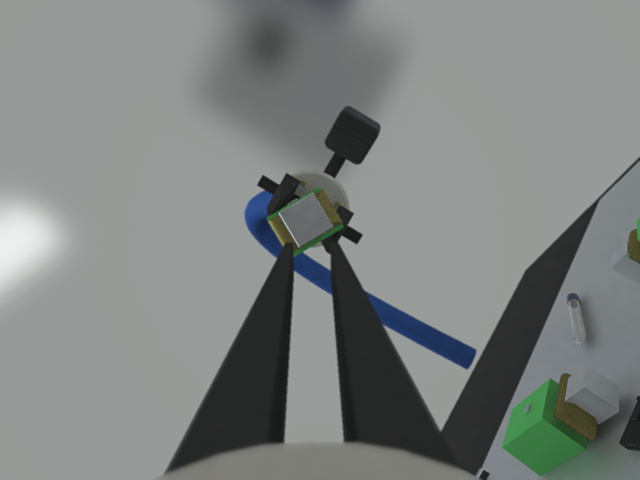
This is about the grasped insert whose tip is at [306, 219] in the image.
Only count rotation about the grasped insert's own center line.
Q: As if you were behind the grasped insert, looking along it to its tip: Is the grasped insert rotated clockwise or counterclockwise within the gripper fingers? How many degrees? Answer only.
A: Counterclockwise, 29°
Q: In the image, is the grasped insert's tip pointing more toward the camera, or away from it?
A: Toward
